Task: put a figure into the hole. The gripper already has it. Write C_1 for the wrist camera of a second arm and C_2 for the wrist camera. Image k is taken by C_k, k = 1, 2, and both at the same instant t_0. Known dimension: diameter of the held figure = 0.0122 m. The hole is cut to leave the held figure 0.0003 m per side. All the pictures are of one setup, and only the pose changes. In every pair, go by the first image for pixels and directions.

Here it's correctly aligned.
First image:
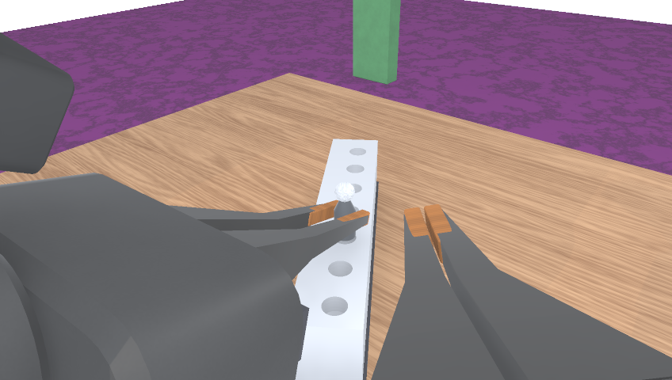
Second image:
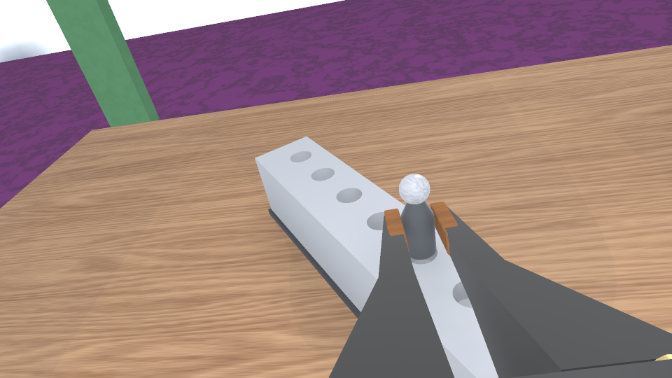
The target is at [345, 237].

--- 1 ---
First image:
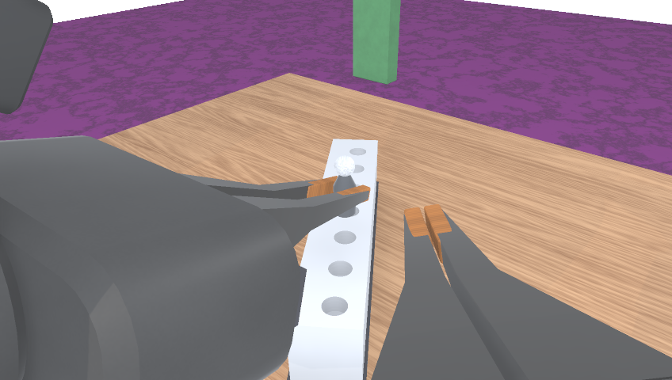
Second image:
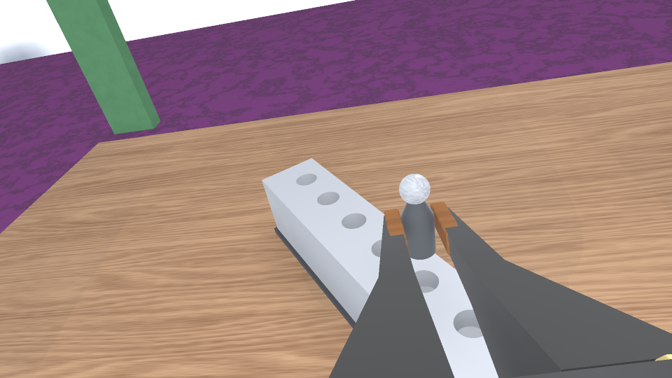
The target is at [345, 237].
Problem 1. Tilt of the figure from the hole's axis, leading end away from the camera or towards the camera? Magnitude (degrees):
away, 0.2 degrees

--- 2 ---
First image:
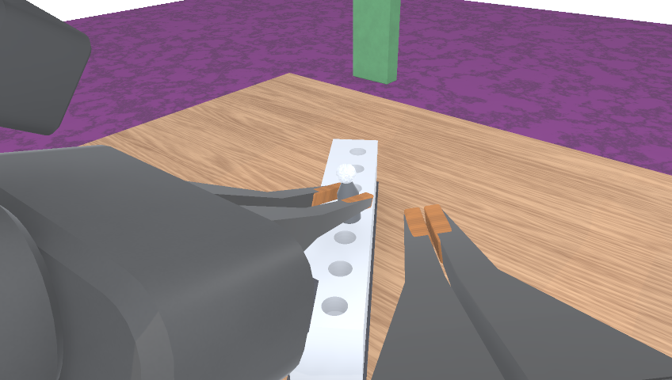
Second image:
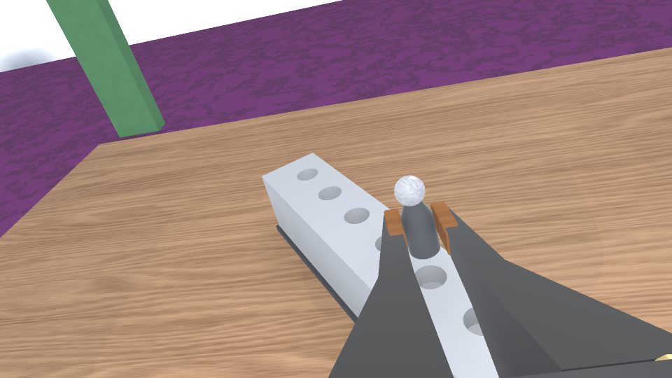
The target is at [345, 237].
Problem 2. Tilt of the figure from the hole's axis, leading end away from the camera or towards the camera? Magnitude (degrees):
towards, 2.5 degrees

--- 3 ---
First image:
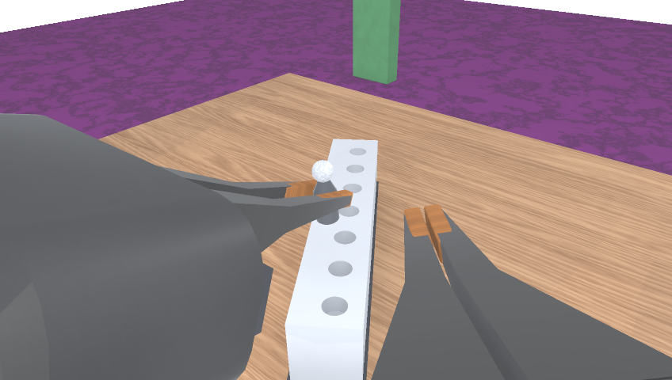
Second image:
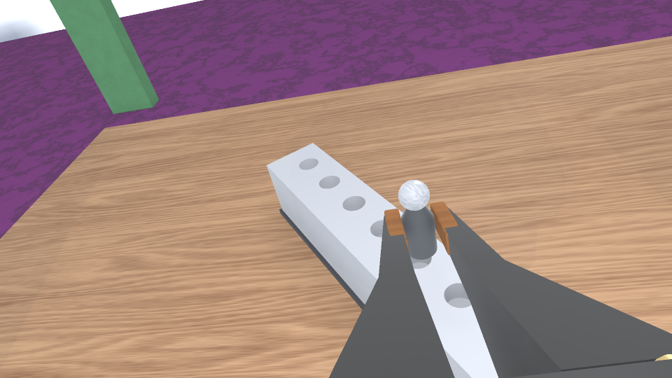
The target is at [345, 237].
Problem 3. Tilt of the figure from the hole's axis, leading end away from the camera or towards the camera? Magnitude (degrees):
away, 2.5 degrees

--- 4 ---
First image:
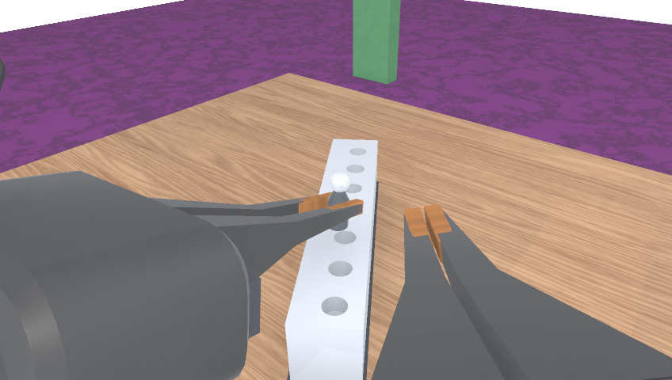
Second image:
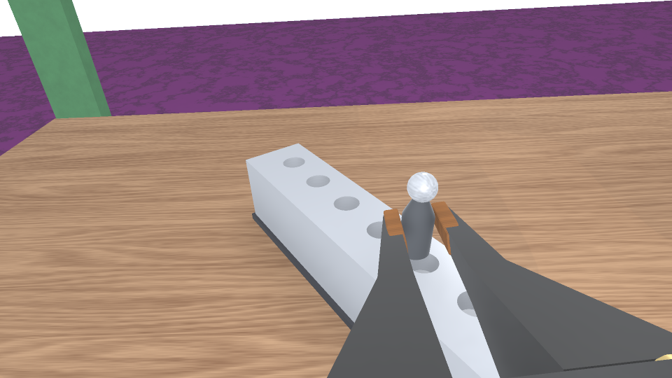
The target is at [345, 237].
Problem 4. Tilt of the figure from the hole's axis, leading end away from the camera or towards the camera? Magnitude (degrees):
away, 2.6 degrees
